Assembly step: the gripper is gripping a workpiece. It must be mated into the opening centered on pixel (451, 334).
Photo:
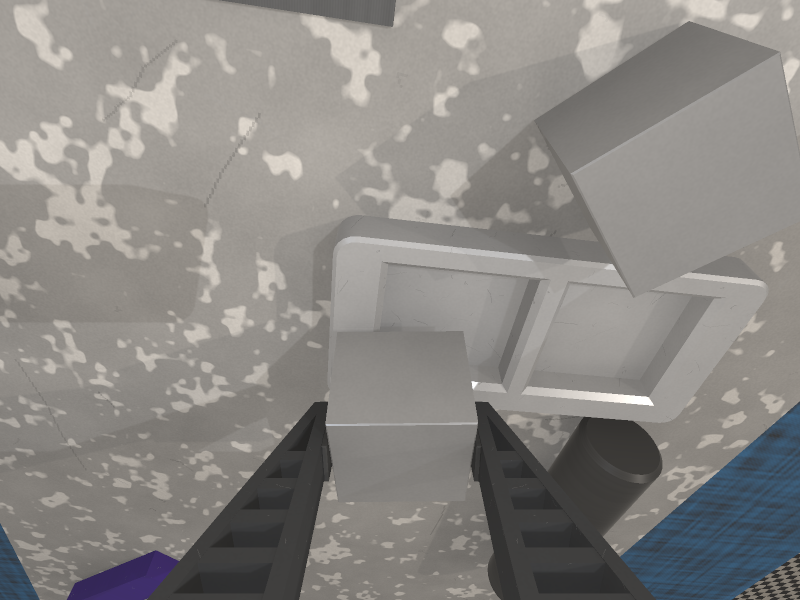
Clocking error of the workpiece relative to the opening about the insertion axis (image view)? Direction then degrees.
CCW 7 deg

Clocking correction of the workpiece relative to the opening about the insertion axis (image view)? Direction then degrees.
CW 7 deg

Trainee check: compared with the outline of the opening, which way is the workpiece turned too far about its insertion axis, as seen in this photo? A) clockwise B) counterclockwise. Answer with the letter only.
B

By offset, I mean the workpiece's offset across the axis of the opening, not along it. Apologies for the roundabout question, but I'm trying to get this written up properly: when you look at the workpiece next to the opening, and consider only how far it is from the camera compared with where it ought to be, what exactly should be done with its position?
Move it closer to the camera

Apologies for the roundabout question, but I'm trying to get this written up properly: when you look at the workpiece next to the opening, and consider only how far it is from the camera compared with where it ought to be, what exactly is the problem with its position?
It's too far from the camera

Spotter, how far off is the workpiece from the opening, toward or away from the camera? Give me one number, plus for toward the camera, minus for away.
-14.0 mm

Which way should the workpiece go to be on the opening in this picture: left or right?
right

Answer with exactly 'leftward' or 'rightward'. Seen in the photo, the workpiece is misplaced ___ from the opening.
leftward

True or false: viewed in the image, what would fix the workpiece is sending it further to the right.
True

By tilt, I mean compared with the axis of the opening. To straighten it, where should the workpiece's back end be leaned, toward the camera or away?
It should be leaned toward the camera.
